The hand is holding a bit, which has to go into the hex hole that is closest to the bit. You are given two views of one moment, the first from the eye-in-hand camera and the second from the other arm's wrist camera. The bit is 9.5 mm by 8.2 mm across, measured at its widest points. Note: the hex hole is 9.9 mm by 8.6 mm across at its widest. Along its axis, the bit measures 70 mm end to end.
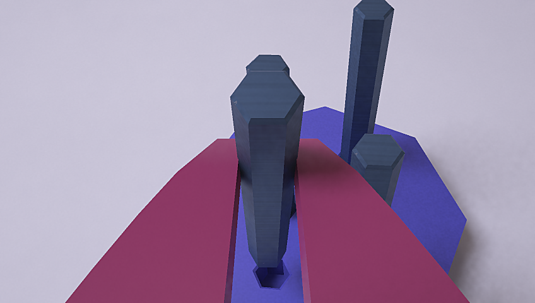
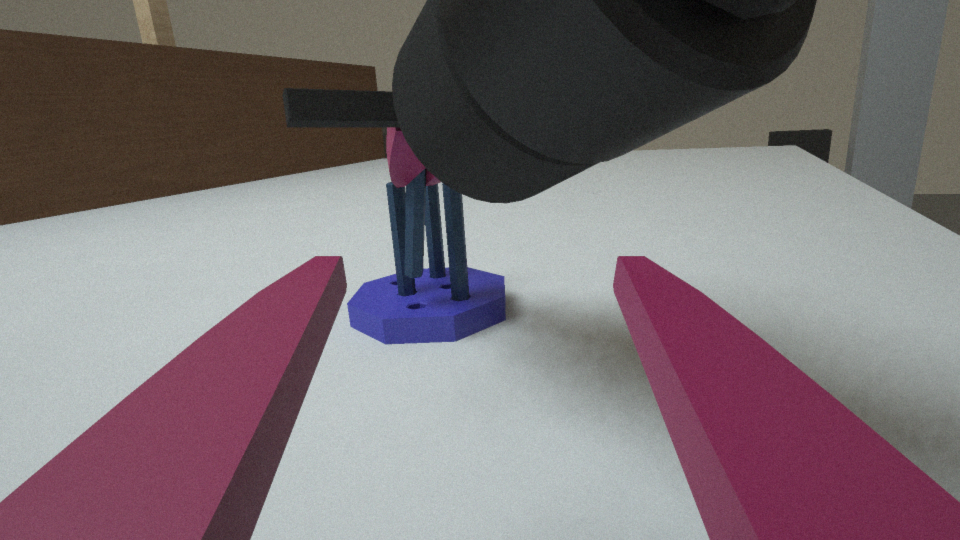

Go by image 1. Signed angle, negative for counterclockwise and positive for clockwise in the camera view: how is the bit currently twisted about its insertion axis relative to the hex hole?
-6°

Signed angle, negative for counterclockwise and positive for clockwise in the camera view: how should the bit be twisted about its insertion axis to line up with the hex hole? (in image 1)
6°

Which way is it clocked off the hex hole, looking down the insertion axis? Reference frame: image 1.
Counterclockwise

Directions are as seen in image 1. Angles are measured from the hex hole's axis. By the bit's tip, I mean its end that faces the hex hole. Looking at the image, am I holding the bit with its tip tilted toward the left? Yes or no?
Yes

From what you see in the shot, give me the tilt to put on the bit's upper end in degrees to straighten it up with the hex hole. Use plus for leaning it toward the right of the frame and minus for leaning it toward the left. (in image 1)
-2°

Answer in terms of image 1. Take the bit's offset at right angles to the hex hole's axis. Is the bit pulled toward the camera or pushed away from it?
pulled

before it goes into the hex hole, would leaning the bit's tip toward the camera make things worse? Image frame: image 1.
no

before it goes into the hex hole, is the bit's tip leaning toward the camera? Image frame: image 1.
no

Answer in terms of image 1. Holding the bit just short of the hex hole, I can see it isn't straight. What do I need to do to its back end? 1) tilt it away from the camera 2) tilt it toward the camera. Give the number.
1
